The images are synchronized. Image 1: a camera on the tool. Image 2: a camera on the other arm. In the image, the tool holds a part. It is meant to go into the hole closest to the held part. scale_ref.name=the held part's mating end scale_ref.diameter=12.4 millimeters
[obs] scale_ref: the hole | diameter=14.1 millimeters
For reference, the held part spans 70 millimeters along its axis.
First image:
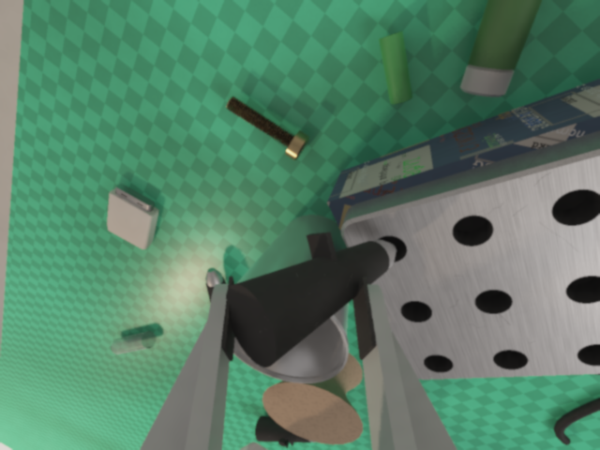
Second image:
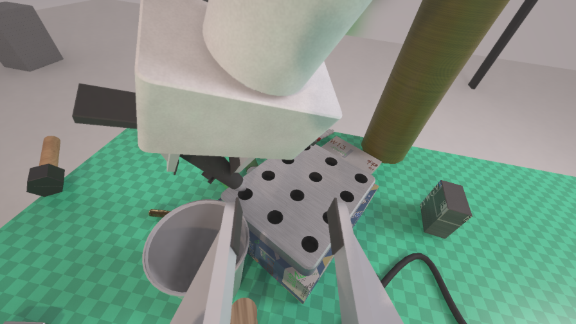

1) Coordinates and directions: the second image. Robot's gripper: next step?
Swing the part's back end 32° right, pivoting on its tip. Move the part 0.8 mm right and 3.0 mm towards the camera. Then push it straight in.
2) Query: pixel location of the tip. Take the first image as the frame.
(390,249)
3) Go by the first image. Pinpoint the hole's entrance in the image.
(389,249)
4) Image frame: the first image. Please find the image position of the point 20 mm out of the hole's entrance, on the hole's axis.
(387,280)
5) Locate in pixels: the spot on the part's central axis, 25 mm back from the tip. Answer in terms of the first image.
(351,270)
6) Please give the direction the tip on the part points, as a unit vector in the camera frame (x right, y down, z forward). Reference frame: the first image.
[0.73, -0.25, 0.63]
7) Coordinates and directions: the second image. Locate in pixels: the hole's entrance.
(245,193)
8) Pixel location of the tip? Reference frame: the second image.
(244,188)
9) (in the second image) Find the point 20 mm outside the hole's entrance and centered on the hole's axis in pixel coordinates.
(244,179)
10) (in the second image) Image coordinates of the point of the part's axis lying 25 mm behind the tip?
(226,174)
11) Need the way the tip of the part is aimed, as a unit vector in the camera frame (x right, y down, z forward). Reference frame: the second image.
[0.45, 0.57, 0.69]
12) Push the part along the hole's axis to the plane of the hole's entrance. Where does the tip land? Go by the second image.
(244,191)
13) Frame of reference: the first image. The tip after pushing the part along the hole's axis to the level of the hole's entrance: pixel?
(390,243)
